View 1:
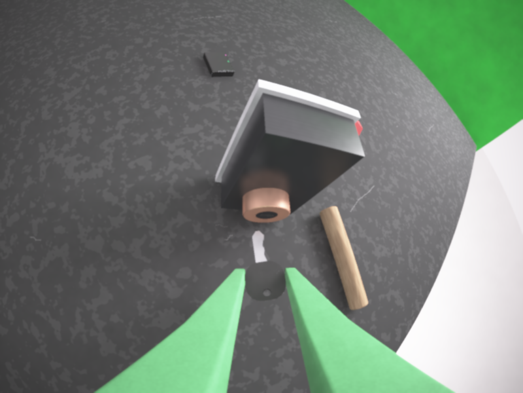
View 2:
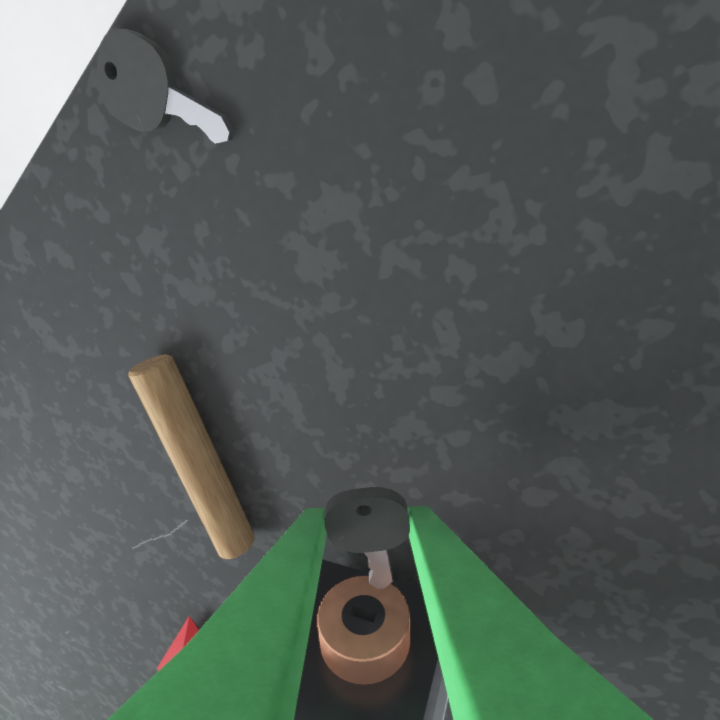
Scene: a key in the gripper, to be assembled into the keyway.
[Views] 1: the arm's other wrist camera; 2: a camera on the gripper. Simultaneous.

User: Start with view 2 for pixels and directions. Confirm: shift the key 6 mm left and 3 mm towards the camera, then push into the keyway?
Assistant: Not yet. Swing the key's tail end 6° right and 7° away from the camera, pivoting on its leading end. Turn it 21° clockwise, as seen from its tail end. Then make that move, and push it straight in.
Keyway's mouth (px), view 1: (266, 215)
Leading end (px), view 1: (257, 231)
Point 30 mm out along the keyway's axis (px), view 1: (269, 267)
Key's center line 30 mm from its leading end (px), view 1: (265, 283)
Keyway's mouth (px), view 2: (363, 614)
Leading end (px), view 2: (381, 584)
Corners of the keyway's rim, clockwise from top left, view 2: (353, 606), (377, 613), (373, 622), (349, 615)
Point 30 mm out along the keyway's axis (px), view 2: (358, 539)
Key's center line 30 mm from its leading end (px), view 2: (366, 518)
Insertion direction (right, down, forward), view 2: [0.05, 0.89, 0.46]
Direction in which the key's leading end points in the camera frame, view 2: [0.15, 0.81, 0.56]
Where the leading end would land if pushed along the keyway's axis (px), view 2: (382, 604)
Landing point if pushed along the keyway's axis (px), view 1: (256, 217)
